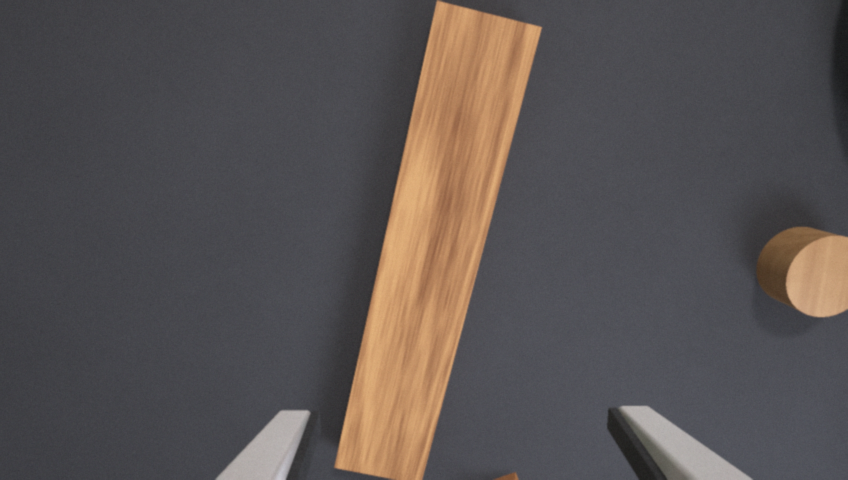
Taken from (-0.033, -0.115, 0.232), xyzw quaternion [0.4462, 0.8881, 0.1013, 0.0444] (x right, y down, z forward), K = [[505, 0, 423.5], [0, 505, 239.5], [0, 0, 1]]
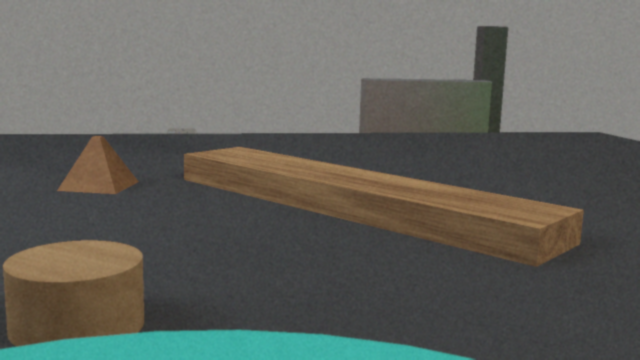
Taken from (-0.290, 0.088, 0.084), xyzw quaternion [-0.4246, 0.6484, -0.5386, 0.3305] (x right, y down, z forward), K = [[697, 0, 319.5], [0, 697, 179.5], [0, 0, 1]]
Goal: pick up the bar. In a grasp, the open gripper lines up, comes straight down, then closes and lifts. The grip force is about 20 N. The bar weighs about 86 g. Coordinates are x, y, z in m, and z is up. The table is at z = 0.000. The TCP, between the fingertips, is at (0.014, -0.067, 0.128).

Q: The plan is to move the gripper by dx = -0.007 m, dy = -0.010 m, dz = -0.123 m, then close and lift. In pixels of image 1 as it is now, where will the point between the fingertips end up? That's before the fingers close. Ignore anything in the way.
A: (432, 247)

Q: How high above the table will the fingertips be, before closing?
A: 0.005 m

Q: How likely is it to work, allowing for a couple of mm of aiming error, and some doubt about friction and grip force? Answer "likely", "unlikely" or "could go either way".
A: likely

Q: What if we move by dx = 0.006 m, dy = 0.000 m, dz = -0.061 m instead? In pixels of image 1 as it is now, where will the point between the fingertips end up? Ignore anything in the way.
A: (437, 333)

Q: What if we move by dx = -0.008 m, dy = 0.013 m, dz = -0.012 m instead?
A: (520, 397)

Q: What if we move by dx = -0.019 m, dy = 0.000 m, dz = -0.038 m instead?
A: (490, 301)

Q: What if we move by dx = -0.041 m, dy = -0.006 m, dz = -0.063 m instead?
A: (509, 215)

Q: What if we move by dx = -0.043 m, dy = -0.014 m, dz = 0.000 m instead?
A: (536, 238)

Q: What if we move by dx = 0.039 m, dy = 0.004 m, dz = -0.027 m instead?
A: (385, 470)

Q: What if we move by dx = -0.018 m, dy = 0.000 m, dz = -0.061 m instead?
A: (480, 279)
